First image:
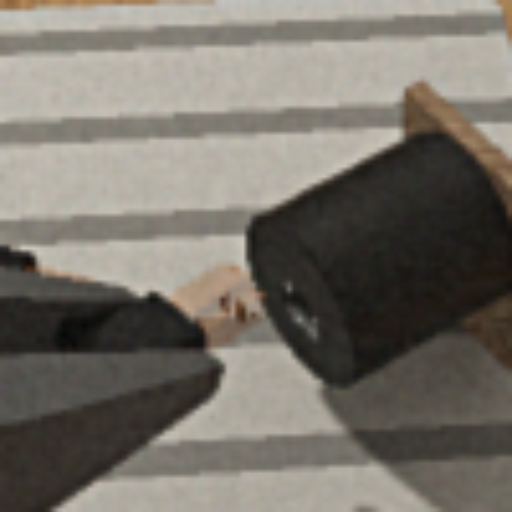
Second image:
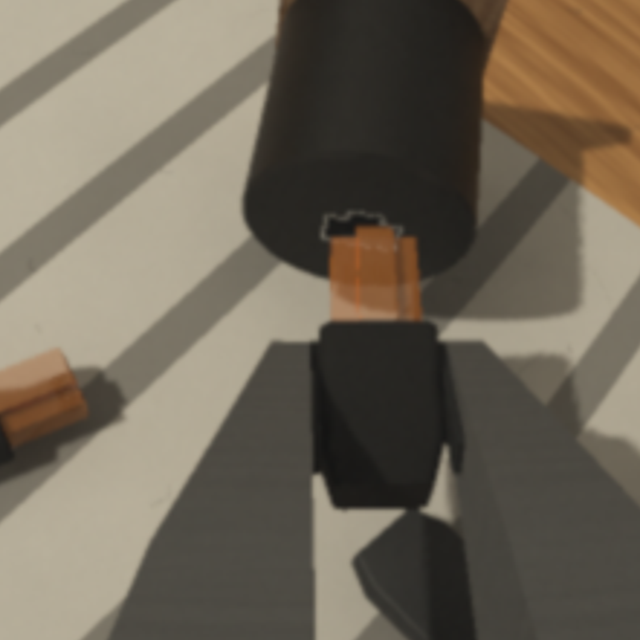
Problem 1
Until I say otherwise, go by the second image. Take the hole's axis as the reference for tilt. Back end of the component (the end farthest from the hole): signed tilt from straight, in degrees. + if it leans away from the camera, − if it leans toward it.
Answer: -4°

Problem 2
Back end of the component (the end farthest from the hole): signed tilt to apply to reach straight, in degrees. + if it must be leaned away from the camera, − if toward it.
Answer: 4°

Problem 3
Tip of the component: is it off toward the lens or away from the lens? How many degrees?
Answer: Away from the lens, 4°

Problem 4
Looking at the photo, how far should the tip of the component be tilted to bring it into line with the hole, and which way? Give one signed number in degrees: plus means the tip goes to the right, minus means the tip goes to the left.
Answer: 8°

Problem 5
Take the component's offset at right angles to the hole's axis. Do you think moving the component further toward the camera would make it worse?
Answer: Yes

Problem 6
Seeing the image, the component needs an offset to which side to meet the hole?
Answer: The left

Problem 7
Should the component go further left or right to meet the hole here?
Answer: left

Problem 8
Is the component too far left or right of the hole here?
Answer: right
